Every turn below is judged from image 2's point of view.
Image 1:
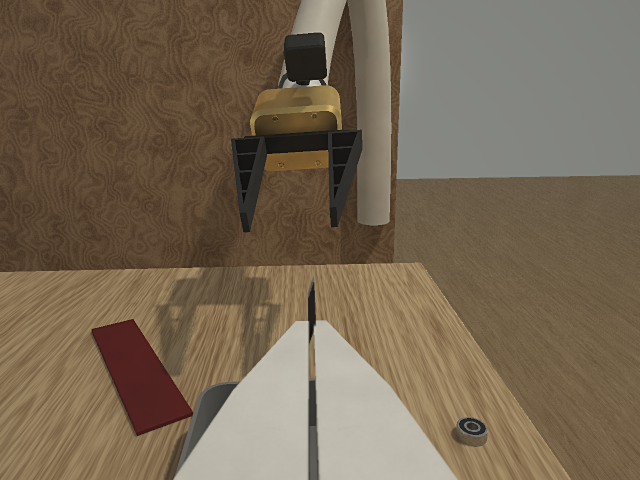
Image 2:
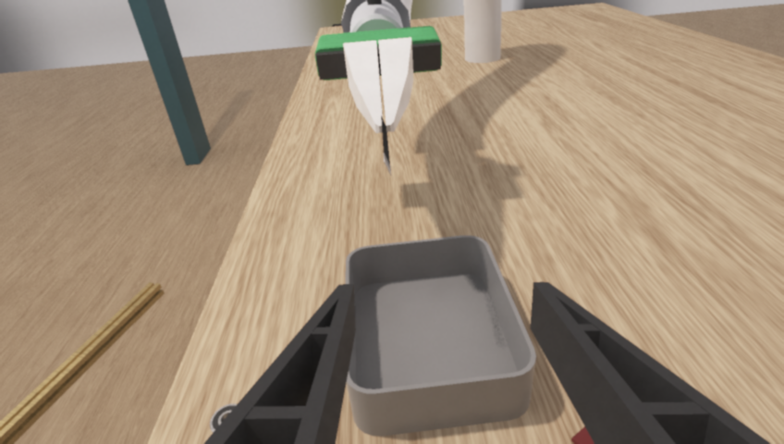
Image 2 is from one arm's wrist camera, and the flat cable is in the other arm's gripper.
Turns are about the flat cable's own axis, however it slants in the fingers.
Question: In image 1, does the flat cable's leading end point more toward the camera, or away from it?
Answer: Away
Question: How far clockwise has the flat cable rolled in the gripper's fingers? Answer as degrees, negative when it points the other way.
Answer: -19
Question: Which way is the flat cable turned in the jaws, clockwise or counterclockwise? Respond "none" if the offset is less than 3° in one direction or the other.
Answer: Counterclockwise
